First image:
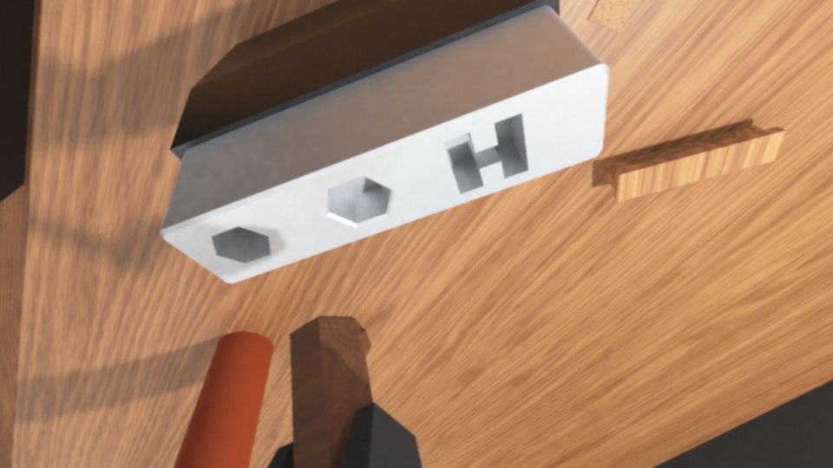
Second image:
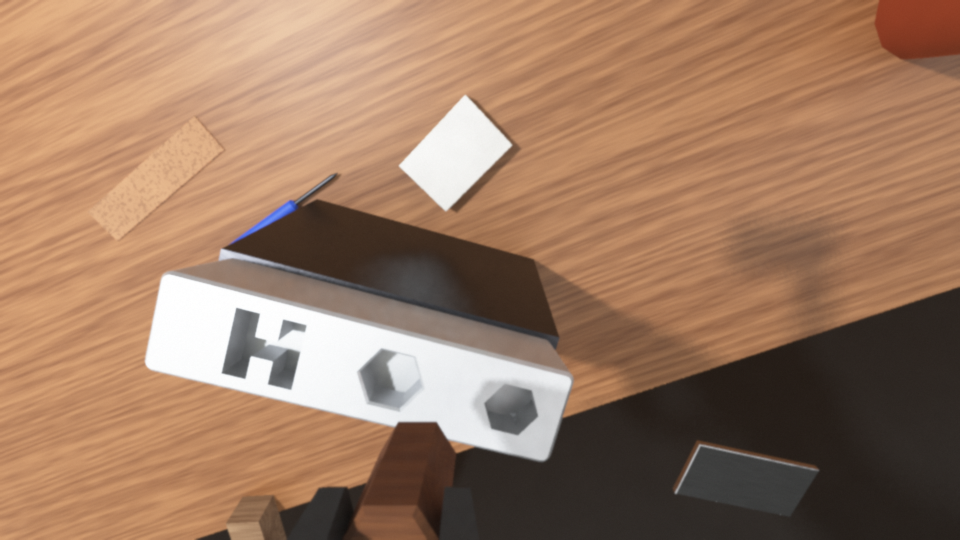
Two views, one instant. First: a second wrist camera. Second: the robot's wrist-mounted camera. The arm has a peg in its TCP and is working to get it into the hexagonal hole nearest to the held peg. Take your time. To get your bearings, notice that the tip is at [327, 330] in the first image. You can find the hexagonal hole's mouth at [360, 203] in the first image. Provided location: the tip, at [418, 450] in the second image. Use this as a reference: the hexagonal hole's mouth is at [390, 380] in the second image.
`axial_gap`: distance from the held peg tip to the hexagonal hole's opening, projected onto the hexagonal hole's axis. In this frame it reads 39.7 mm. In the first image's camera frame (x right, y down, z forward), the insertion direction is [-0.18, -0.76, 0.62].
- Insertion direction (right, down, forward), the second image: [-0.06, -0.13, 0.99]
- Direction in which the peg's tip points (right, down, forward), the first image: [-0.24, -0.74, 0.63]
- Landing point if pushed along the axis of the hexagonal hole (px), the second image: [428, 388]
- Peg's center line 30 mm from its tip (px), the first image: [339, 457]
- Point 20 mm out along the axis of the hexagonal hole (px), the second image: [380, 406]
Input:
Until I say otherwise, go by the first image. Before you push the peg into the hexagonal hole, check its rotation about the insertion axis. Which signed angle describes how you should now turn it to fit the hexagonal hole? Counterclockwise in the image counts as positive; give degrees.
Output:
-16°
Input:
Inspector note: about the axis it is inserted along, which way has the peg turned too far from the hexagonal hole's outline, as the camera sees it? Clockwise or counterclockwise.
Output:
counterclockwise
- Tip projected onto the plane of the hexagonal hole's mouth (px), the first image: [323, 217]
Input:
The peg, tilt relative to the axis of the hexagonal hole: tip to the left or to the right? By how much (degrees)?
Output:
Left, 3°
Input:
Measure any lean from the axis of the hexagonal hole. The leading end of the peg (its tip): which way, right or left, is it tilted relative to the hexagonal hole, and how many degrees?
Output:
Left, 3°
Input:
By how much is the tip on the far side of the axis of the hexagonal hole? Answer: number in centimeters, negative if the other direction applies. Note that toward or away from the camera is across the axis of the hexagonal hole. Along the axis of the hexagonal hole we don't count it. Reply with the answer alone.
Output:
0.56
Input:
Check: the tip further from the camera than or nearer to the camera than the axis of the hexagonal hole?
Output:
Further
